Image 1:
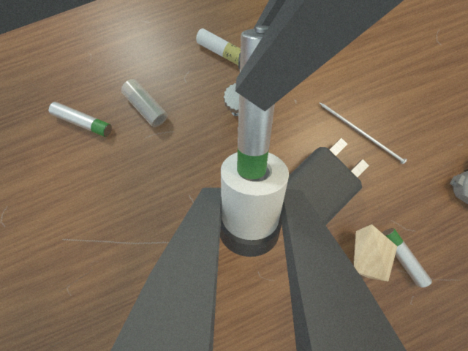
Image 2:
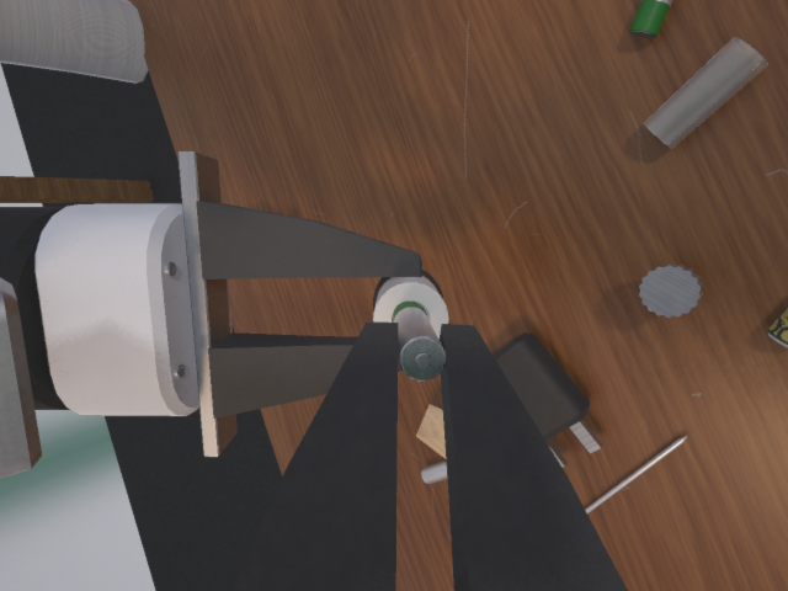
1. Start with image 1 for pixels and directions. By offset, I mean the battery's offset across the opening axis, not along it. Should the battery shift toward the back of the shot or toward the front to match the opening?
Toward the back
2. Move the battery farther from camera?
Yes
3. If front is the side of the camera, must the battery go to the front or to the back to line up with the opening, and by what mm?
To the back, 0.9 mm.
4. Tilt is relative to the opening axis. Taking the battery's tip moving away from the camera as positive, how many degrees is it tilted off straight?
-2°
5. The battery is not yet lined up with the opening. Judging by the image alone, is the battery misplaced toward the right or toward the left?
Toward the left
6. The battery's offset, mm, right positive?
-1.2 mm
